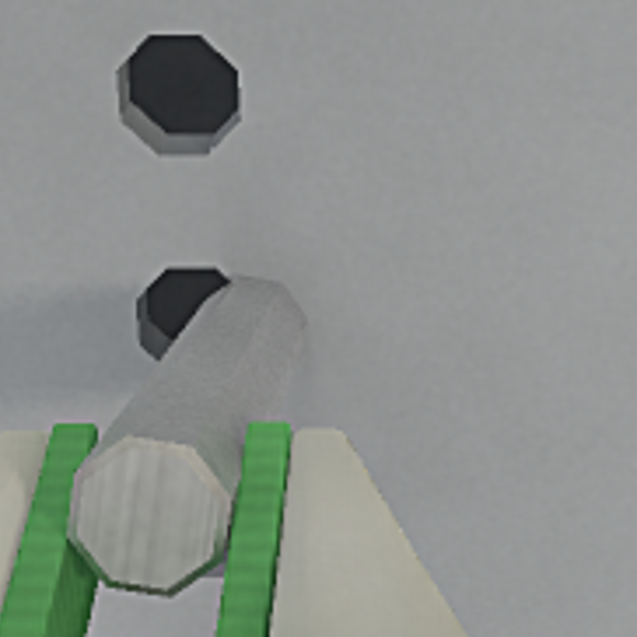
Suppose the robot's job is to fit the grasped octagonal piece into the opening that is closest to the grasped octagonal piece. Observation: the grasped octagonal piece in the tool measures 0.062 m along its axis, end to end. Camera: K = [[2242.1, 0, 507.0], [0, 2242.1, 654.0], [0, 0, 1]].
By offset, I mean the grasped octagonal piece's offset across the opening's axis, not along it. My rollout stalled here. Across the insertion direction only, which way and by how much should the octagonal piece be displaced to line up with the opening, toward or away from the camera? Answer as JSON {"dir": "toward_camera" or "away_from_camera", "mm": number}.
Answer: {"dir": "away_from_camera", "mm": 1.3}
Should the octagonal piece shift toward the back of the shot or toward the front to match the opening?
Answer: Toward the back
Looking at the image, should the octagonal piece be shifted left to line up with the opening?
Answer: Yes
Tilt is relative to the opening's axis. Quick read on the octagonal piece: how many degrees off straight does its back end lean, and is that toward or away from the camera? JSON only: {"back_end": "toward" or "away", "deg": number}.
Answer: {"back_end": "toward", "deg": 11.9}
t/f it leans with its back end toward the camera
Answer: true
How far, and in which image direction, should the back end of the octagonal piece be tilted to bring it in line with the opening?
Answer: 3.0° to the right
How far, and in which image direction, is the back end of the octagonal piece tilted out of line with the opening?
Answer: 3.0° to the left
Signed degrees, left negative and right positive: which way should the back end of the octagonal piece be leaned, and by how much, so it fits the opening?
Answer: +3.0°
